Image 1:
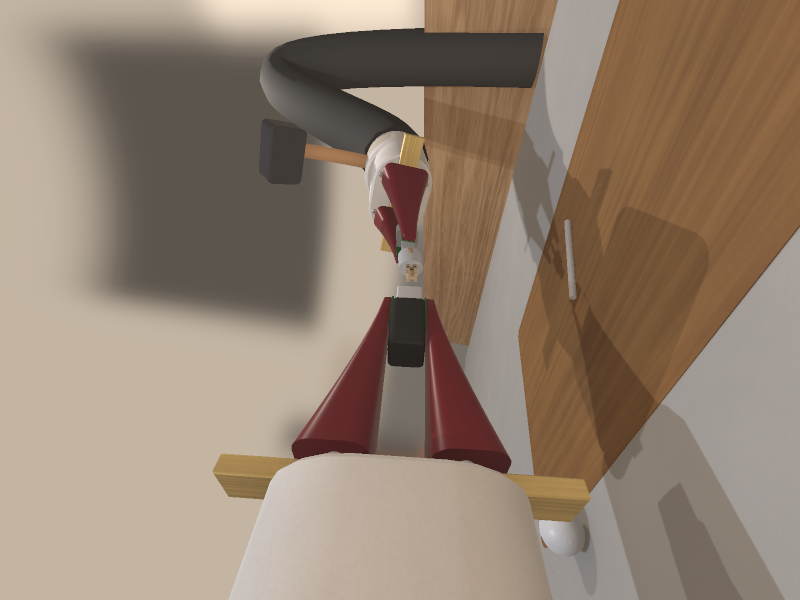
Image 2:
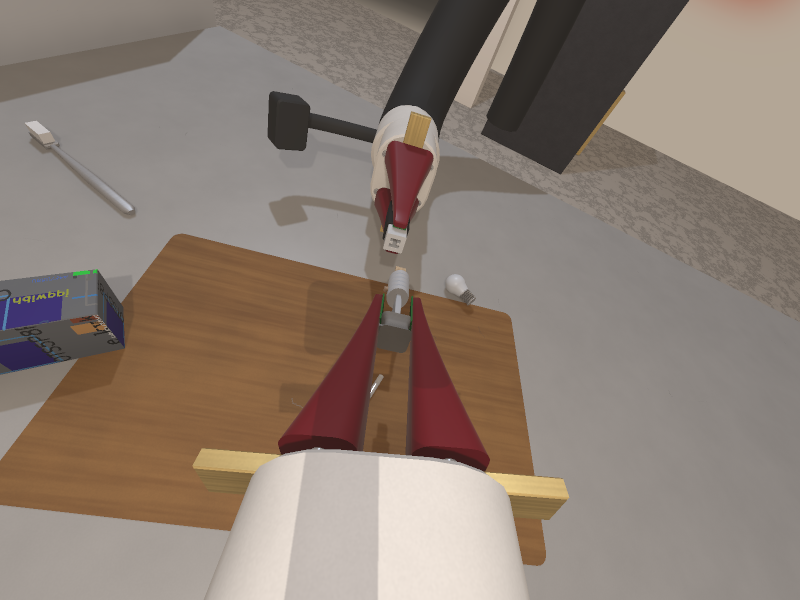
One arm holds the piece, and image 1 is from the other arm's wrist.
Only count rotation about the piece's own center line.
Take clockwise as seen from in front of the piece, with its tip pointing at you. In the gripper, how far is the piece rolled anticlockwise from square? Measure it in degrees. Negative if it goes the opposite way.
11
